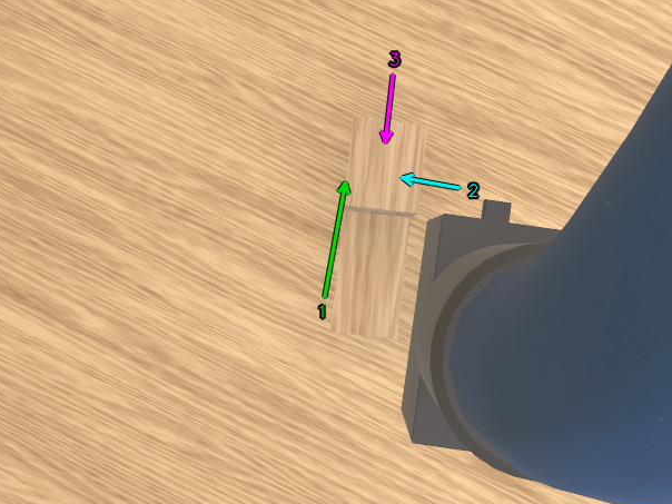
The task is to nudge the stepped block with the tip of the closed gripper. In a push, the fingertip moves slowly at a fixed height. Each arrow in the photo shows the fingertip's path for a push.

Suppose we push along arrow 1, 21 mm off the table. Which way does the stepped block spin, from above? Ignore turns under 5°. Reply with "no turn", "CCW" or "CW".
CW
